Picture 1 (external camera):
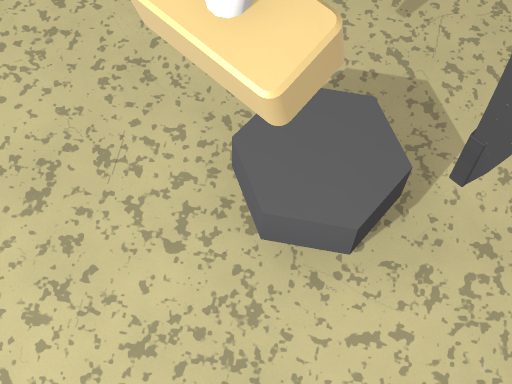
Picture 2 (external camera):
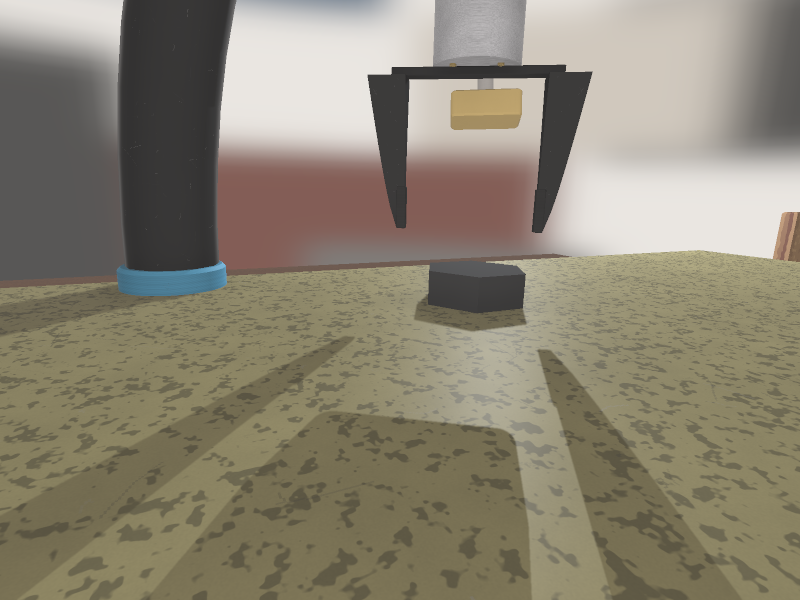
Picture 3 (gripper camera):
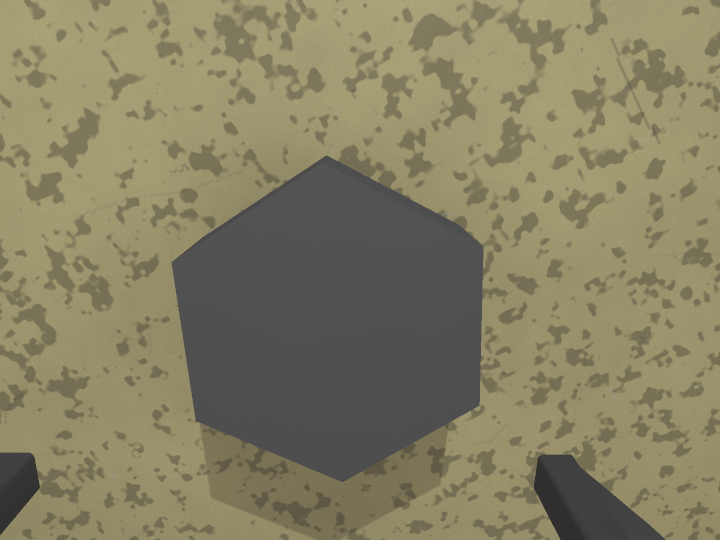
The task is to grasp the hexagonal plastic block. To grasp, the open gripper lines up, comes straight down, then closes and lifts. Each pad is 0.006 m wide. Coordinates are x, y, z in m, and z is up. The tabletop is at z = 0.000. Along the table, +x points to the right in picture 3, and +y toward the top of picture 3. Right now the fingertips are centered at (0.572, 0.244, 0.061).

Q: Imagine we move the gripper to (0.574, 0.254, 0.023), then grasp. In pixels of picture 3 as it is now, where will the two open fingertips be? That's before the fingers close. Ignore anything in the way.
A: (122, 344) and (496, 348)

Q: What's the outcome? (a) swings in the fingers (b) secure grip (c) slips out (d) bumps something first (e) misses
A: b
